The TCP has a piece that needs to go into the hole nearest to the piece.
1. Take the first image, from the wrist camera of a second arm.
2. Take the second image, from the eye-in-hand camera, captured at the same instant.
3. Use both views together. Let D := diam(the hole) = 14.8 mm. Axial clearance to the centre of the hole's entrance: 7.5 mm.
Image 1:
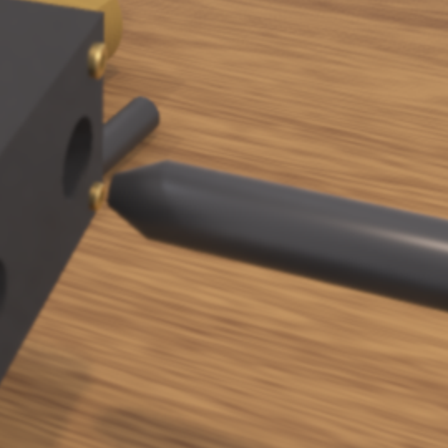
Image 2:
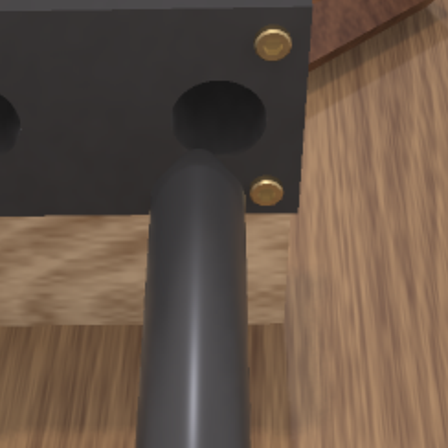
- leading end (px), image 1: [112, 190]
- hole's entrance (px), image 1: [78, 159]
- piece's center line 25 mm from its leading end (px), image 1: [255, 222]
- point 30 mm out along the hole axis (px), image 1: [247, 194]
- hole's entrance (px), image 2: [218, 120]
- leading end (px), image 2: [198, 164]
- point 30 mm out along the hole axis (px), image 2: [222, 254]
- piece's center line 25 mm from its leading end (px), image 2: [196, 280]
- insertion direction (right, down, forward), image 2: [0.01, -0.71, 0.70]
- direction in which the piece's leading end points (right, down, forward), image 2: [0.03, -0.71, 0.70]
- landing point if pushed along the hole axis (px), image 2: [198, 133]
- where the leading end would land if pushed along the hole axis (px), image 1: [71, 181]
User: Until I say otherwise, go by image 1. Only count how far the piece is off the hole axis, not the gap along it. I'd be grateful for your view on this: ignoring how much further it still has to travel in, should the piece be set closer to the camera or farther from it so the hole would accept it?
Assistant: farther
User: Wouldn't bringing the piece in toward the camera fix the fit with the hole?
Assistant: No
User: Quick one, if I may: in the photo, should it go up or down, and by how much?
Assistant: Up, 4 mm
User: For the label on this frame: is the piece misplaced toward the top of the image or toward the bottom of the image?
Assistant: Bottom
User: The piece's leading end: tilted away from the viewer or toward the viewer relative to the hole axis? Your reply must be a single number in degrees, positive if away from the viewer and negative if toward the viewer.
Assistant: 1
